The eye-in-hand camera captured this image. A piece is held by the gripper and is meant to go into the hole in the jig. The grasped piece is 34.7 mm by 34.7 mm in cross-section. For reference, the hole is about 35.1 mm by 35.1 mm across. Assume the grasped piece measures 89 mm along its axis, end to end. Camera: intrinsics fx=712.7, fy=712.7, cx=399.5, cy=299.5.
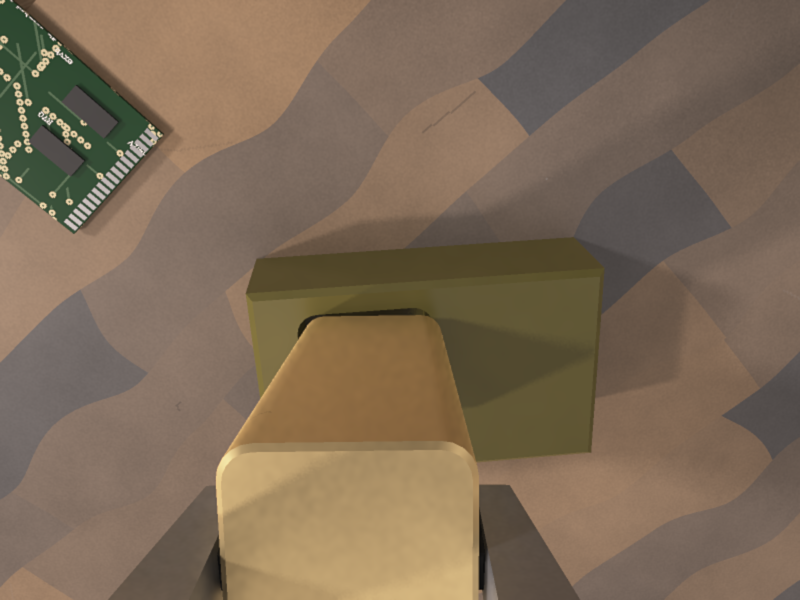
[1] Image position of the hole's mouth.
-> (368, 371)

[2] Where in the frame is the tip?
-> (374, 381)

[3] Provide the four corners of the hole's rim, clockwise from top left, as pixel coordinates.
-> (295, 316), (432, 306), (436, 422), (308, 433)

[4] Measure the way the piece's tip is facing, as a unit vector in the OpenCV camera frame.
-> [0.00, -0.17, 0.99]

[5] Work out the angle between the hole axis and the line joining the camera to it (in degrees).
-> 29°

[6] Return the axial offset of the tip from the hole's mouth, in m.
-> 0.0059 m

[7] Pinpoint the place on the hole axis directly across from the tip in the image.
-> (369, 382)

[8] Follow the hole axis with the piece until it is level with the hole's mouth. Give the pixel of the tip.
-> (373, 370)

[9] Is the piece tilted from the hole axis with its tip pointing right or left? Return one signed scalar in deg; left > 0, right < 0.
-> -4

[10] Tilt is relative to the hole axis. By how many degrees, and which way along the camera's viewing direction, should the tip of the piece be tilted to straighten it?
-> 14° toward the camera

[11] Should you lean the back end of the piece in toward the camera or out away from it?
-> away

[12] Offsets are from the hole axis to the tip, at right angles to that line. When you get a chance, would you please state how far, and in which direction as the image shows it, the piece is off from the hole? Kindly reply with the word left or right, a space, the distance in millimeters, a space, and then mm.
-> right 1.2 mm

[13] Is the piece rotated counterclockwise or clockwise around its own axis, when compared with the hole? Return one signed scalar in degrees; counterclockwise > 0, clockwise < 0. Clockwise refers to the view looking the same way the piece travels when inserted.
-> -2

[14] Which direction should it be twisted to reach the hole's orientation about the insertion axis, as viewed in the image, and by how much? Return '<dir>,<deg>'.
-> counterclockwise,2

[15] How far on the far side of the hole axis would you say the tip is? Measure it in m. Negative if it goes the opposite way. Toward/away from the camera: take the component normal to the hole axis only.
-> -0.0003
